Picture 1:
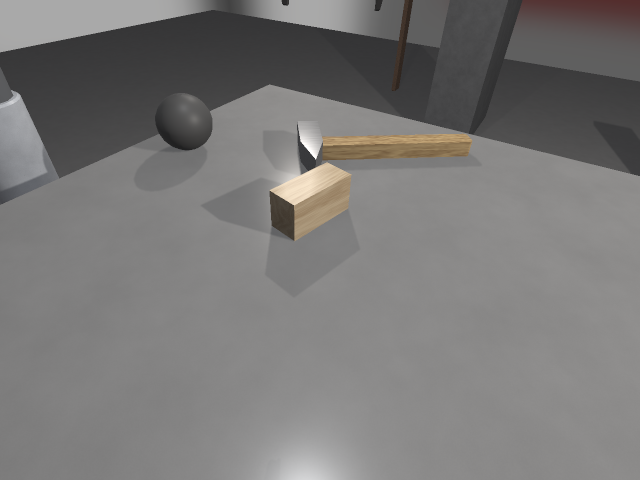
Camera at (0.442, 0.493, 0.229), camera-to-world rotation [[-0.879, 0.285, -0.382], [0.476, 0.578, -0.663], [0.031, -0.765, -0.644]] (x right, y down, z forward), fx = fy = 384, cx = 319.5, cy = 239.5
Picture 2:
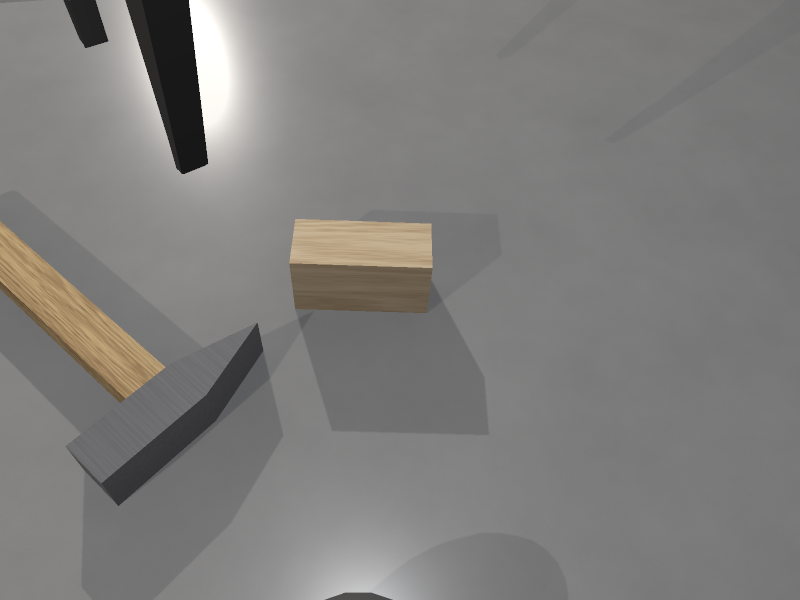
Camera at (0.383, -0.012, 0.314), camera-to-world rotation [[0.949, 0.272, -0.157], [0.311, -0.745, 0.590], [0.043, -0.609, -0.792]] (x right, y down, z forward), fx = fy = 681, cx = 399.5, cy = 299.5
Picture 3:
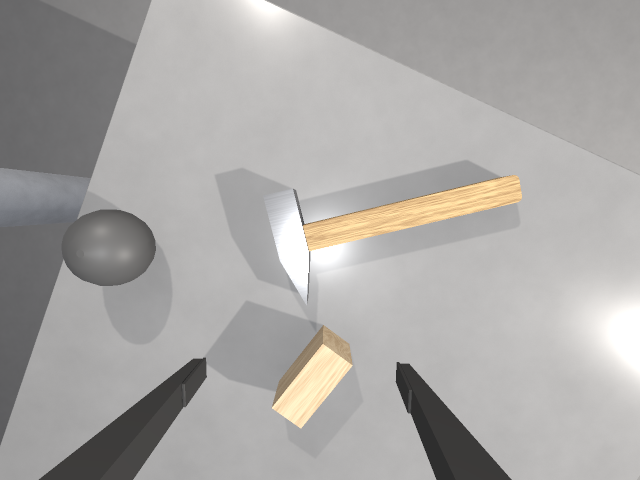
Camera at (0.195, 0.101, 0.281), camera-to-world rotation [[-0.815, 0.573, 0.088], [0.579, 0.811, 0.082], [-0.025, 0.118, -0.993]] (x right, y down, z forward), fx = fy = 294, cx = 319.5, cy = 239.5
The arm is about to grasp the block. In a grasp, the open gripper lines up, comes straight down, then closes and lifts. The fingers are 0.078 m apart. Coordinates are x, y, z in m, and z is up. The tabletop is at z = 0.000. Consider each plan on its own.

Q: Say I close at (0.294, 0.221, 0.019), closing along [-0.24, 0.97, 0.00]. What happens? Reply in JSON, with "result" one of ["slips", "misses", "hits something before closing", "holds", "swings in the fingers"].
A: {"result": "holds"}

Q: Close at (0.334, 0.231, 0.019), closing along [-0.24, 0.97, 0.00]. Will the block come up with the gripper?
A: Yes

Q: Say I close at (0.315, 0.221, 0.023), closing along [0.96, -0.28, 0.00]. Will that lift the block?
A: No.

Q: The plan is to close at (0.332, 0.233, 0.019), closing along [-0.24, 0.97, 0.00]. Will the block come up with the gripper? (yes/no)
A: yes

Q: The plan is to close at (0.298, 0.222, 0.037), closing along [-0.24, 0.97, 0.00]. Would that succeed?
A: Yes.

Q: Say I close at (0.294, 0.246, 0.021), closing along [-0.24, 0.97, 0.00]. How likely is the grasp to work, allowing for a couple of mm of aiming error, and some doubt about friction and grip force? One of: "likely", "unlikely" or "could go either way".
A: could go either way

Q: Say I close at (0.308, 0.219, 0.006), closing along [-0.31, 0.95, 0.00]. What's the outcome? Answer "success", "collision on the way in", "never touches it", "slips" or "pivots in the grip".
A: success

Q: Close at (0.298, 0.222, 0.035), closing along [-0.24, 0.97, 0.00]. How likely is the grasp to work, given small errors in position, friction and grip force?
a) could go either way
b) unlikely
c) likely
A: c
